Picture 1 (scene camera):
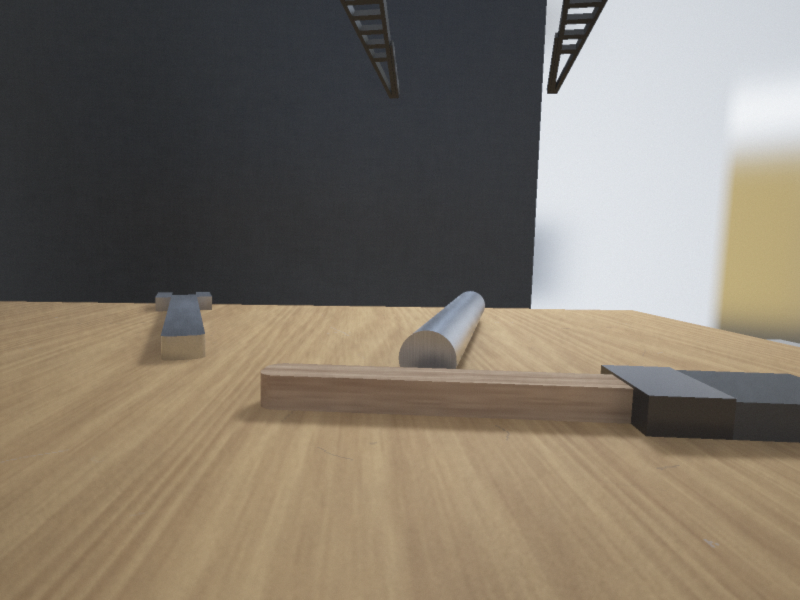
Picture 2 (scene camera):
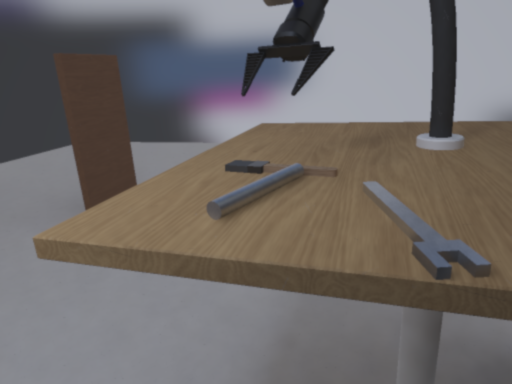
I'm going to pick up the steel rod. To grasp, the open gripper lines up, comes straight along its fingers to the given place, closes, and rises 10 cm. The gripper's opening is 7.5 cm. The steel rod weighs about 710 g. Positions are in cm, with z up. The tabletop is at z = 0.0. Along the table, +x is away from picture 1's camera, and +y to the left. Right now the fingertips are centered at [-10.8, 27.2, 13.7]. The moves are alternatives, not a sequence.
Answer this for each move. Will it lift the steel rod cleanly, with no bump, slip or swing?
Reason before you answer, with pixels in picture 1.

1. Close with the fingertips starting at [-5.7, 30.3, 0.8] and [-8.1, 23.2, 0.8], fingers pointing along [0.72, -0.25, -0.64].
Open fingertips: [403, 324] and [522, 333]
Their height above the table: 0.8 cm
Way in: clear.
The fingers overlap it by 2.7 cm from their tips.
Width at the pads: 2.4 cm
Once gripped, the pads press on it about 10° from head-on.
Weight: about 710 g
Center of mass: [456, 323]
The pads can hold that.
Answer: Yes

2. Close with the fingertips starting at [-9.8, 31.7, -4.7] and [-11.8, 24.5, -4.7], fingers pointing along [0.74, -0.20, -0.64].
Open fingertips: [377, 428] and [511, 445]
Their height above the table: -4.7 cm
Way in: a finger hits the paintbrush at [529, 371].
Answer: No

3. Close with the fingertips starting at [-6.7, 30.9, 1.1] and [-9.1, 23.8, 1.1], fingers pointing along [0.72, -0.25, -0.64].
Open fingertips: [395, 321] and [517, 330]
Their height above the table: 1.1 cm
Way in: clear.
The fingers overlap it by 2.2 cm from their tips.
Width at the pads: 2.3 cm
Once gripped, the pads press on it about 10° from head-on.
Weight: about 710 g
Center of mass: [456, 323]
The pads can hold that.
Answer: Yes
